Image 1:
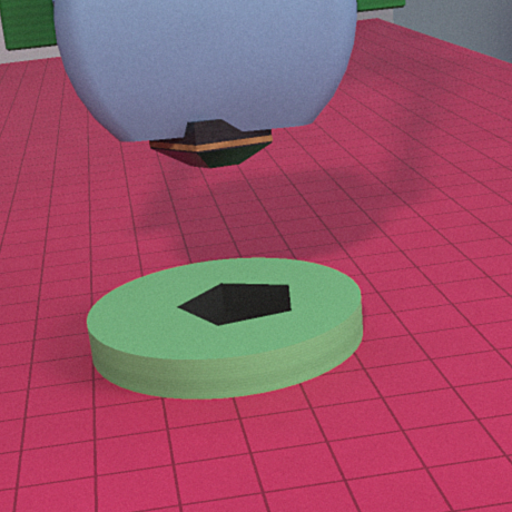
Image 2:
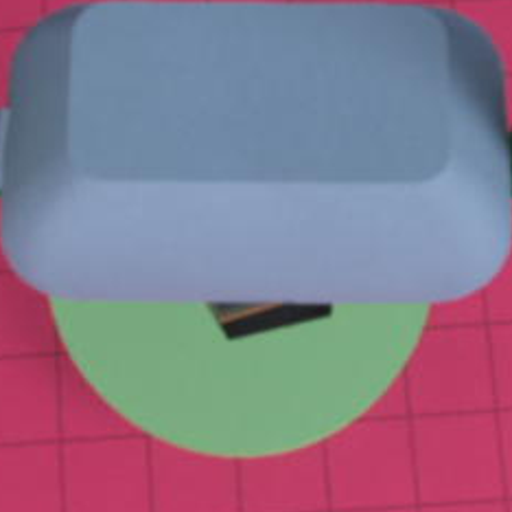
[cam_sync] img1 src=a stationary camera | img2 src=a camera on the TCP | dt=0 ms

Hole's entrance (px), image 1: (239, 301)
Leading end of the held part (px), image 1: (217, 163)
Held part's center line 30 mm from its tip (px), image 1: (204, 14)
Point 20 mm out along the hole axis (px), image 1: (230, 215)
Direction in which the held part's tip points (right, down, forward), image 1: [0.09, 0.95, 0.30]
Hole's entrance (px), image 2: (262, 258)
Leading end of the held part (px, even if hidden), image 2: (251, 236)
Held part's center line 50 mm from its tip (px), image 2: (259, 97)
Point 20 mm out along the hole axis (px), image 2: (263, 230)
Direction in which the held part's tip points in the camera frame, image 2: [-0.01, 0.31, 0.95]
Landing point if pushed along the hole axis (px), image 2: (252, 280)
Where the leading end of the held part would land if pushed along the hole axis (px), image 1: (232, 308)
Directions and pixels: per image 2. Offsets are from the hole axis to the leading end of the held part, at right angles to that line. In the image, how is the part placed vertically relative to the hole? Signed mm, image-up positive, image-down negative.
-3.5 mm
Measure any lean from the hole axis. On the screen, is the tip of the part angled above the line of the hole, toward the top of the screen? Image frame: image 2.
No
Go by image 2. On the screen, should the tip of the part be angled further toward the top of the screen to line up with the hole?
Yes
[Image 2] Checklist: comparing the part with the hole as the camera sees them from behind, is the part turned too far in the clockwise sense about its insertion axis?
No
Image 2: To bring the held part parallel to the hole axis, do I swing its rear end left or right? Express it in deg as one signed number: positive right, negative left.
-1
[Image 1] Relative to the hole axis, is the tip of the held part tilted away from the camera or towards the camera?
Towards
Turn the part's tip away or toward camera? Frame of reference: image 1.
away
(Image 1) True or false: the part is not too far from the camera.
True
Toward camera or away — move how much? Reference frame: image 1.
3.5 mm away from the camera.
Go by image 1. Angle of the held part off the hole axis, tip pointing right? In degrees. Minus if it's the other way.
-1
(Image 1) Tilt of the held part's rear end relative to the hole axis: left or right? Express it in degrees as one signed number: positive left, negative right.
-1
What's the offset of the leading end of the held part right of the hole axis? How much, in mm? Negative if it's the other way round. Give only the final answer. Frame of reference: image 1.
-1.5
